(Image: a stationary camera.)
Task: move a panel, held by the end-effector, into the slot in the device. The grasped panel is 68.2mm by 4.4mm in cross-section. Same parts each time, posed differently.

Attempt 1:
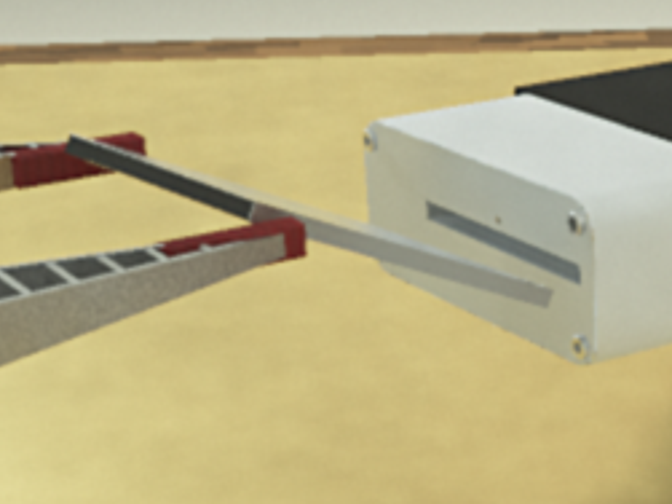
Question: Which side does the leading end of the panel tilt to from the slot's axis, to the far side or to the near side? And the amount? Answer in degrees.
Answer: 17 deg to the far side
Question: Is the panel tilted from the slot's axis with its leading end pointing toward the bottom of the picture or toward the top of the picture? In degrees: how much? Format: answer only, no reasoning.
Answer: 21 deg down
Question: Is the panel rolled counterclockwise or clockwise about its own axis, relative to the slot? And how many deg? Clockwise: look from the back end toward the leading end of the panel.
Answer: 0 deg
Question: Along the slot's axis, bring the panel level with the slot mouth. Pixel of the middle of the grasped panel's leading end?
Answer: x=502, y=253
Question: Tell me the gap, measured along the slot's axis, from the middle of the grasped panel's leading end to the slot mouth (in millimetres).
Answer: 13.2

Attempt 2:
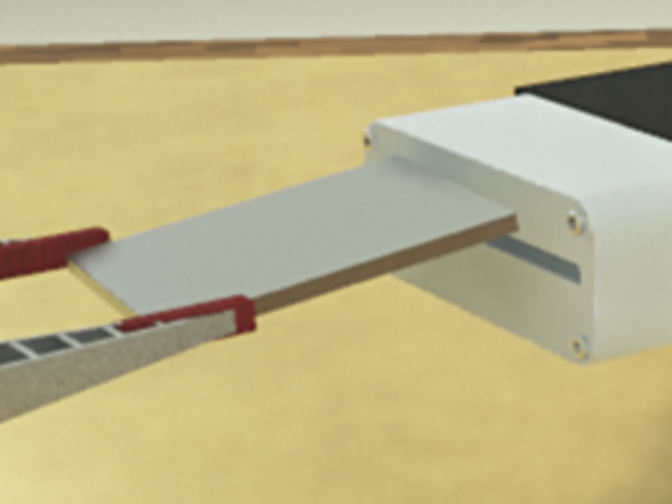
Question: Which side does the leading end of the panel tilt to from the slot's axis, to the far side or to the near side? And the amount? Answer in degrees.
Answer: 8 deg to the near side
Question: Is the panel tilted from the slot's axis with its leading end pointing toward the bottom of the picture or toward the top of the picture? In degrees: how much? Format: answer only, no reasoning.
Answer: 6 deg up
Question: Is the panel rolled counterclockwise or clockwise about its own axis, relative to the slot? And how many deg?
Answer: 2 deg counterclockwise
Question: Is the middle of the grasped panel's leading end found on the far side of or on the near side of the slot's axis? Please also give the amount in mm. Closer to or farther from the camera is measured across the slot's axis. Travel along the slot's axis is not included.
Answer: 8.4 mm to the far side
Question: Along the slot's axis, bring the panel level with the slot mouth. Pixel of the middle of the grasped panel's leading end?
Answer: x=470, y=187
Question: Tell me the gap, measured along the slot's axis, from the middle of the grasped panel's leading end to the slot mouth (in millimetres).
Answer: 4.1
